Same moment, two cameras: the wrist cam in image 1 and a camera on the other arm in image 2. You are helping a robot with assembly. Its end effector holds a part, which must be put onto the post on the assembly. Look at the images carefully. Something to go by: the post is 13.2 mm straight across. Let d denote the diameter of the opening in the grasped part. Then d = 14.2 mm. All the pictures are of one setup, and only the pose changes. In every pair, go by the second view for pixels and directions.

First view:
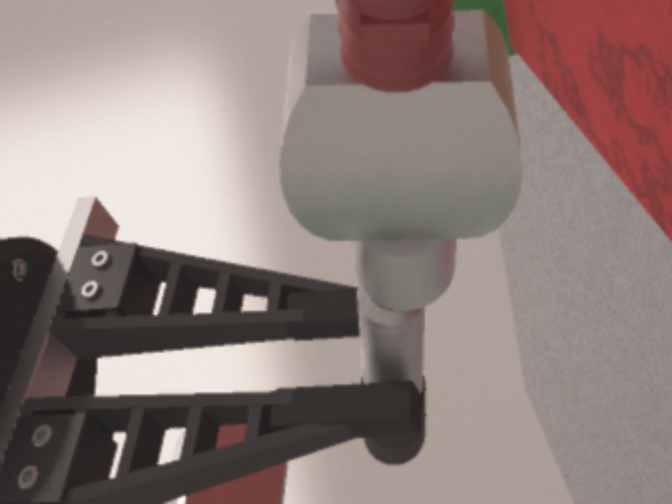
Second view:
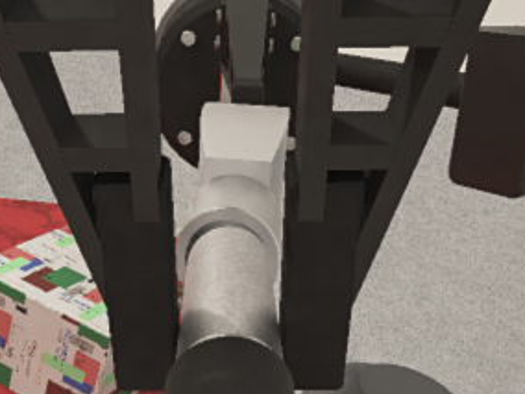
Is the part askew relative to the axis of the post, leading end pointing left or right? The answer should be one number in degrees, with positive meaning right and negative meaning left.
-4

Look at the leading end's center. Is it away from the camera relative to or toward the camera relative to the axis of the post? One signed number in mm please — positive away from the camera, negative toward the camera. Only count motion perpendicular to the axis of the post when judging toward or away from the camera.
2.7

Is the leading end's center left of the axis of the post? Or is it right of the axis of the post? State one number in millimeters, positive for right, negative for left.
-0.5

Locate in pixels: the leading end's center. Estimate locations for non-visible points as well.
(226, 259)

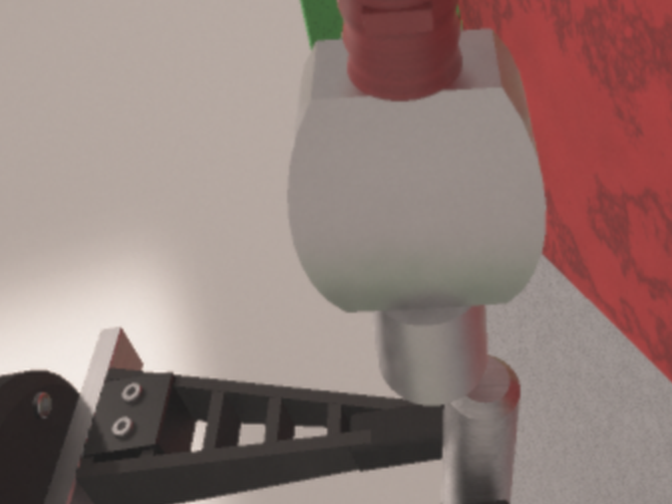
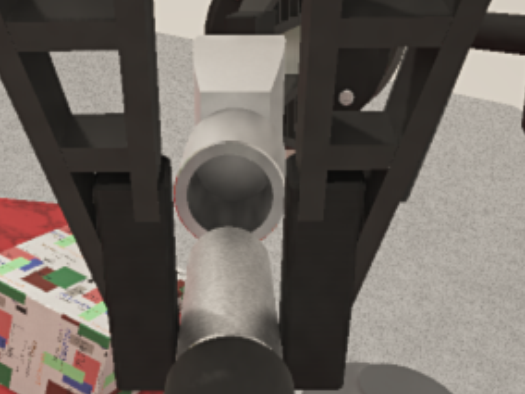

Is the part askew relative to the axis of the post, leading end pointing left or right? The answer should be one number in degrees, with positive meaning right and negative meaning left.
-3

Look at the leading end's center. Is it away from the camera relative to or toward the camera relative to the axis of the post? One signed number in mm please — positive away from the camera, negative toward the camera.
-8.8

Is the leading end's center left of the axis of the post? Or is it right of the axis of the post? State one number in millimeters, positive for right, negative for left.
0.2

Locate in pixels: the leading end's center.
(229, 197)
